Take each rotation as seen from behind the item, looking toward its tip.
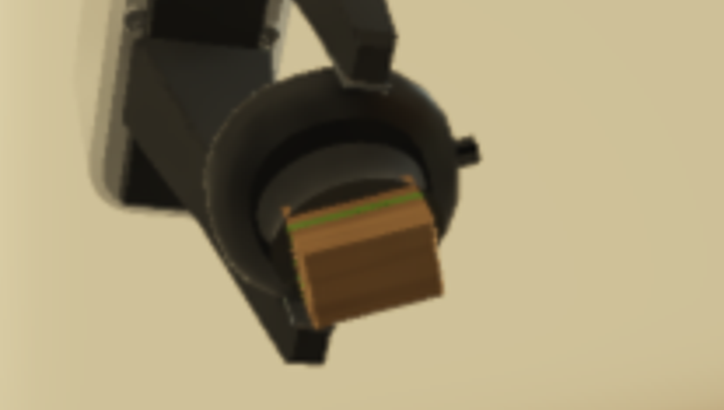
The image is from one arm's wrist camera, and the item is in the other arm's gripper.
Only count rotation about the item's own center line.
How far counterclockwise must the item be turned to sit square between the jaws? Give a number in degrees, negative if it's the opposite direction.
+22

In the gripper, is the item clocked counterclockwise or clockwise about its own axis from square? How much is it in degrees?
clockwise, 22°
